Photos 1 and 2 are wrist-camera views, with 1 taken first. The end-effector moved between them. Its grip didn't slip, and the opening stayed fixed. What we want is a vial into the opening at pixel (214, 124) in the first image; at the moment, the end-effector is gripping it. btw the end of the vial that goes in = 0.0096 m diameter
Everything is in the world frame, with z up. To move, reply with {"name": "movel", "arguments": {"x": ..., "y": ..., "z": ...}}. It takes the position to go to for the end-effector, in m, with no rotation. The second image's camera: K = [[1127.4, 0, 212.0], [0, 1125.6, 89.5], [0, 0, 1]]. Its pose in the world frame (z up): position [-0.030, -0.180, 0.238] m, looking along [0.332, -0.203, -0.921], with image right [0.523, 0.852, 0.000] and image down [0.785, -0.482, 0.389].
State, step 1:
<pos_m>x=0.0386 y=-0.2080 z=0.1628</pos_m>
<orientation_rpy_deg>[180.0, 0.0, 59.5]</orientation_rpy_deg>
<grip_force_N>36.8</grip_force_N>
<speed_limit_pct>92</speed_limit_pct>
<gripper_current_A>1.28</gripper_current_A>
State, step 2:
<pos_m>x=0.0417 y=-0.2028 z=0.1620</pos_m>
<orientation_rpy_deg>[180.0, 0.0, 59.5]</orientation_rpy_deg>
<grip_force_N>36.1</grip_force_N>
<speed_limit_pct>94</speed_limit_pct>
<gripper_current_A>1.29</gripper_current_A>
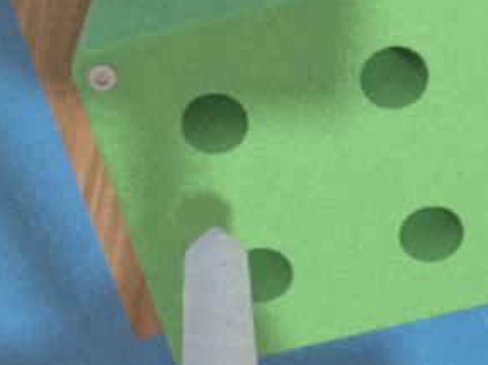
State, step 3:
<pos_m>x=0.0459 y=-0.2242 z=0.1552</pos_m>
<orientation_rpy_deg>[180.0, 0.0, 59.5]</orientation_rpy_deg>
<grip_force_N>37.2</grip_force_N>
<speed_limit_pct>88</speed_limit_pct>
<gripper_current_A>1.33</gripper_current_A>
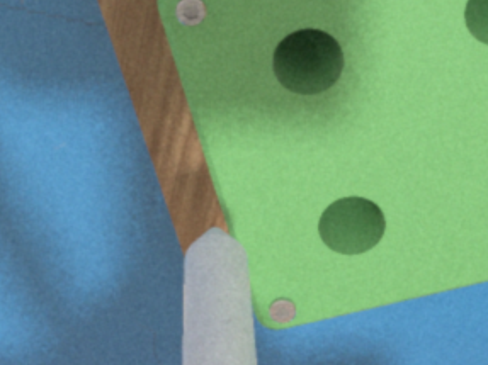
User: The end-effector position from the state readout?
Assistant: x=0.0459 y=-0.2242 z=0.1552
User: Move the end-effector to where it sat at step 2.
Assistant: {"name": "movel", "arguments": {"x": 0.0417, "y": -0.2028, "z": 0.1620}}
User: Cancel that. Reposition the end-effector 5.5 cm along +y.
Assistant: {"name": "movel", "arguments": {"x": 0.0459, "y": -0.1692, "z": 0.1552}}
